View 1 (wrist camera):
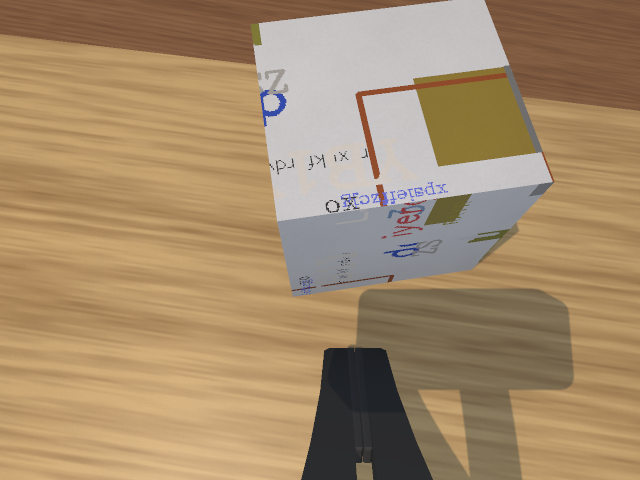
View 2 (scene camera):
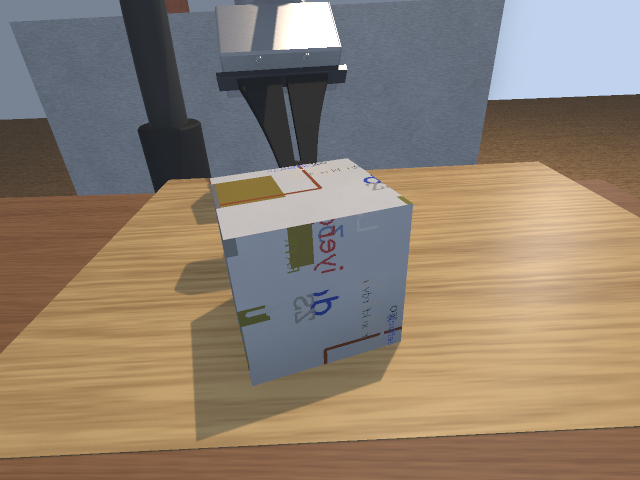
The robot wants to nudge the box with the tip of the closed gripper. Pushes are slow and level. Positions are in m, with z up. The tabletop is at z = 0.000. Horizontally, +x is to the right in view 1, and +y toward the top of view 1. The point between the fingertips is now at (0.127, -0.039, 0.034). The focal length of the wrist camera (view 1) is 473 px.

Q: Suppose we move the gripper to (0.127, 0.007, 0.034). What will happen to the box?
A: It slides, and turns clockwise by about 10° (seen from above).
